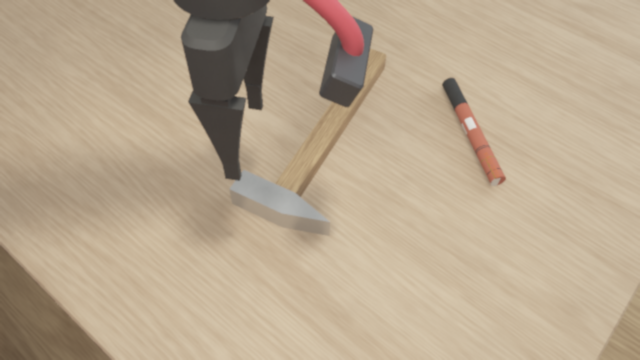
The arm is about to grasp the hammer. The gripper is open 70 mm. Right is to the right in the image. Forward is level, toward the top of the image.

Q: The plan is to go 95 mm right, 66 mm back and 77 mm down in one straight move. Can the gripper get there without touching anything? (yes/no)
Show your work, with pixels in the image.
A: Path of the gripper's tip: (245, 140) to (354, 255)
Height above the table: 97 mm to 19 mm
Nothing is in the way.
Answer: yes
